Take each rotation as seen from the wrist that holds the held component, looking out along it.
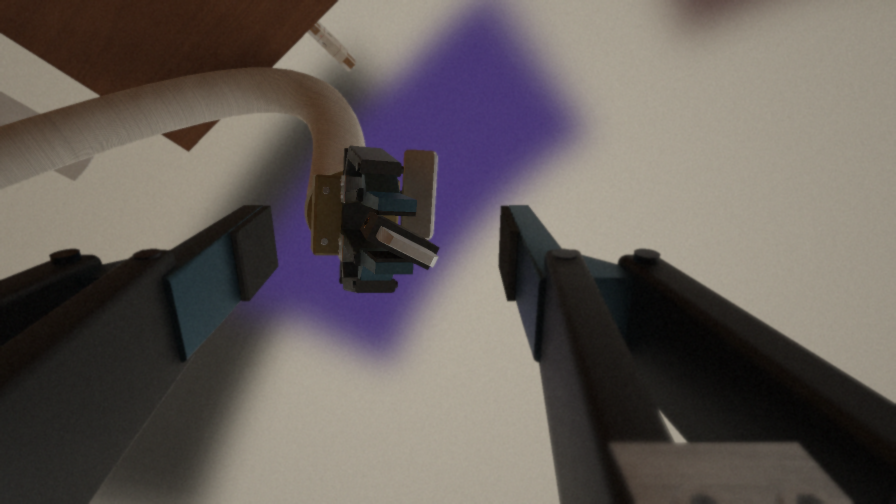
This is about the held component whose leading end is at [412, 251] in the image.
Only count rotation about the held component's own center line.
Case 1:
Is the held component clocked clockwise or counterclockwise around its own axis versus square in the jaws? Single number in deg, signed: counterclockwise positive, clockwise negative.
25
